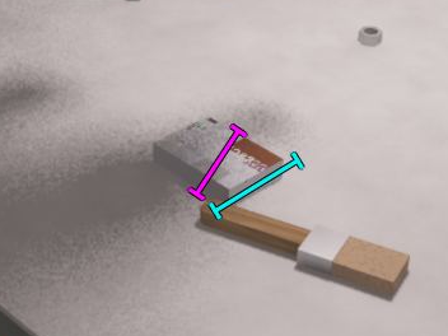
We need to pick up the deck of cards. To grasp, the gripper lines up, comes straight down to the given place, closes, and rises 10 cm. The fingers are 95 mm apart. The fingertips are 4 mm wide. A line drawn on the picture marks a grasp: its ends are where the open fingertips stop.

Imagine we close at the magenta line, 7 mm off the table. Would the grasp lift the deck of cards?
Yes.
